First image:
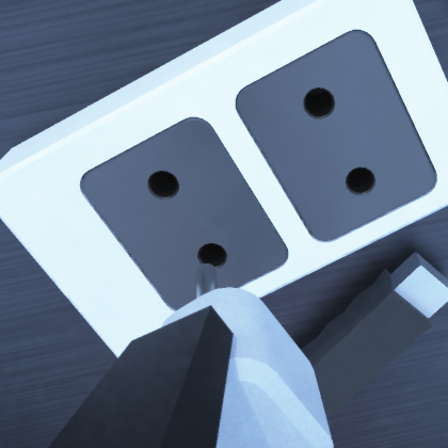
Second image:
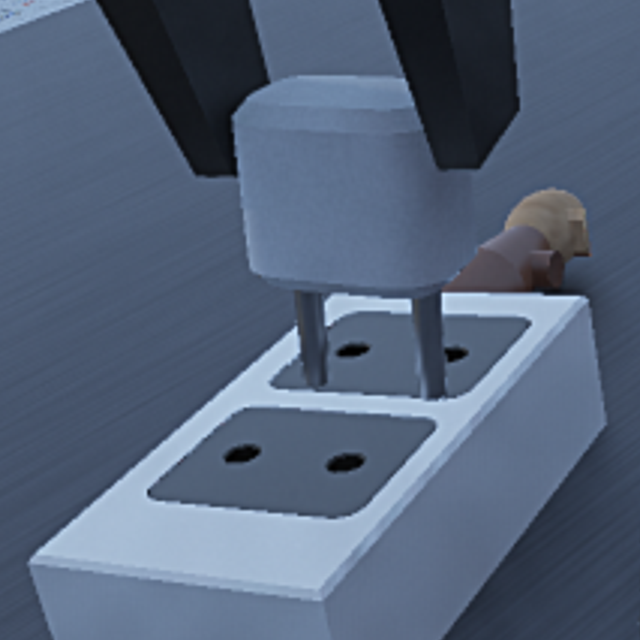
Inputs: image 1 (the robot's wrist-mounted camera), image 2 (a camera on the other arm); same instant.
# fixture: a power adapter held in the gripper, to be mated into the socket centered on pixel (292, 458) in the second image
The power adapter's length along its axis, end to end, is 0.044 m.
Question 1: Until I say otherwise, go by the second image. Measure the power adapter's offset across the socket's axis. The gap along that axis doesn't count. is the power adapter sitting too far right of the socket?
yes

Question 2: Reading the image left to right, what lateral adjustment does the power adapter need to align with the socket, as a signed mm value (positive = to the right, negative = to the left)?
-14.3 mm

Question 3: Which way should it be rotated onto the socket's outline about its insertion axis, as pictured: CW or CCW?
CW

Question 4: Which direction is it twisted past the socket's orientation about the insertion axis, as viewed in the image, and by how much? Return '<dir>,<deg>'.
counterclockwise,2.6

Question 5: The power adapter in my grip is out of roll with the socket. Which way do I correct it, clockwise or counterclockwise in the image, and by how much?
Clockwise, by 2.6°.

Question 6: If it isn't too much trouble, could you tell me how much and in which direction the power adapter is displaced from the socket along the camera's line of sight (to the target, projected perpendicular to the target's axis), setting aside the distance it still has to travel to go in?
8.1 mm toward the camera

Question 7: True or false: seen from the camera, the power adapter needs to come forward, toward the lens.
False

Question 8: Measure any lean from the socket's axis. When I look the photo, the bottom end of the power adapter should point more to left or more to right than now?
right

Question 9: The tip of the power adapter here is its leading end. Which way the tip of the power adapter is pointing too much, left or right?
It points too much to the left.

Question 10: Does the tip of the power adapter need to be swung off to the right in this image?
Yes.
